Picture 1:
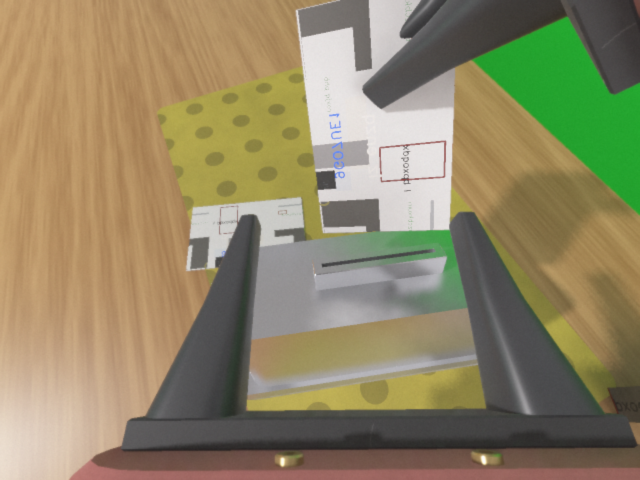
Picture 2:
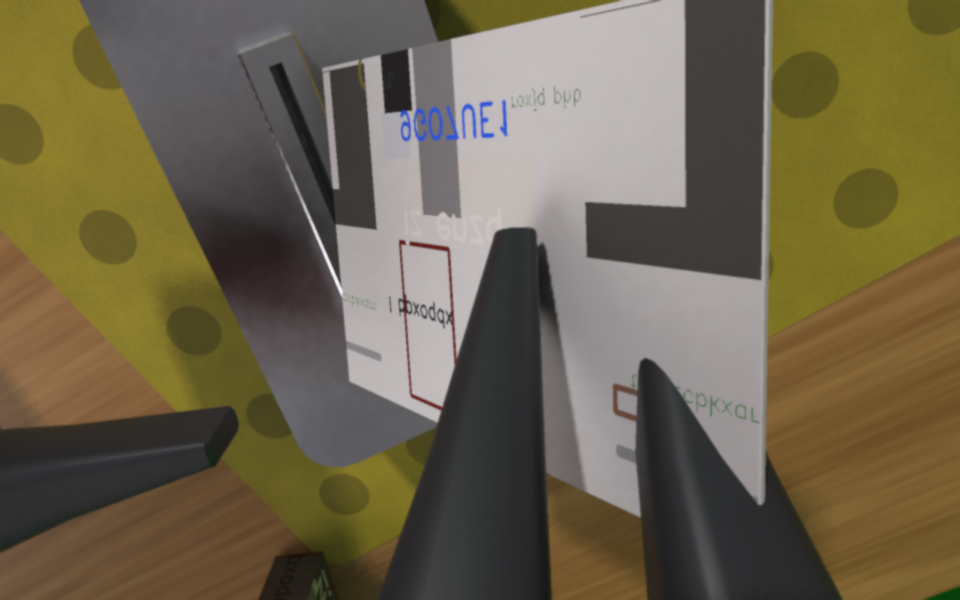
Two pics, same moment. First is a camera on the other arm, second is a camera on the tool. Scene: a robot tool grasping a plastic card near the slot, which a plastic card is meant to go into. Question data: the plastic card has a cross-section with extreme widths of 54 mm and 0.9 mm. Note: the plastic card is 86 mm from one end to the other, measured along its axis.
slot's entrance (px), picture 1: [378, 257]
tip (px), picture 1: [382, 231]
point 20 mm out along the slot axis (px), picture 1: [381, 225]
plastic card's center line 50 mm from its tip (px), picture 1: [377, 107]
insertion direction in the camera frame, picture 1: [0.06, 0.75, 0.66]
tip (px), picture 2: [338, 230]
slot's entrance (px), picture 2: [333, 205]
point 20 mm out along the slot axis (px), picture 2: [348, 228]
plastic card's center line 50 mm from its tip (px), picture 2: [516, 255]
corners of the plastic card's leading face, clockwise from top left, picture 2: [322, 76], [327, 76], [353, 372], [348, 373]
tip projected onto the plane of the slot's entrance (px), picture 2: [326, 209]
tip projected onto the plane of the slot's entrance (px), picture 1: [380, 260]
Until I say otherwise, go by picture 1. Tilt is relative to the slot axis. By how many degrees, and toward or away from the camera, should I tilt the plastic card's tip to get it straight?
19 degrees, away from the camera.
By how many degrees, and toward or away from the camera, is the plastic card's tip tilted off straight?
19 degrees, toward the camera.
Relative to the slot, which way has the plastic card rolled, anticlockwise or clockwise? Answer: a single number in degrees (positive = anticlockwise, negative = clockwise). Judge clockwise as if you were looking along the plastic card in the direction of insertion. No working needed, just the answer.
-19
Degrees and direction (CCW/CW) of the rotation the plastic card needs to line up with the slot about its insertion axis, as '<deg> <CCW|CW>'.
19 CCW
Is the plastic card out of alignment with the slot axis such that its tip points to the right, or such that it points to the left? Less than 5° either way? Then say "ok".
right
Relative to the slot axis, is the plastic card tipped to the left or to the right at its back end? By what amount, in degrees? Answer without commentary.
left, 7°
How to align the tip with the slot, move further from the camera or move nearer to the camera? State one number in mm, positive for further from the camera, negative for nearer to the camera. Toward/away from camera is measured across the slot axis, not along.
1
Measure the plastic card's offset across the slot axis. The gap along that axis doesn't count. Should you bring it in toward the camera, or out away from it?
Out away from it
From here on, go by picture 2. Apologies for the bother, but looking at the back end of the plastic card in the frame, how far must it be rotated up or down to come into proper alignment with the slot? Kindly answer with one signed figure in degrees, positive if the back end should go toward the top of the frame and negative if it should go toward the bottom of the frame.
-7°
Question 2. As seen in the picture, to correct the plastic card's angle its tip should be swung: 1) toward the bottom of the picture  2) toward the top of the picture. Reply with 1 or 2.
2
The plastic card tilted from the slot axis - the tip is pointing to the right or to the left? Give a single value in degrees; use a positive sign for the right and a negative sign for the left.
-19
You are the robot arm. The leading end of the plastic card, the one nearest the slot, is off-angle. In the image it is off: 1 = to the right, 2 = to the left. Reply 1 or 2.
2
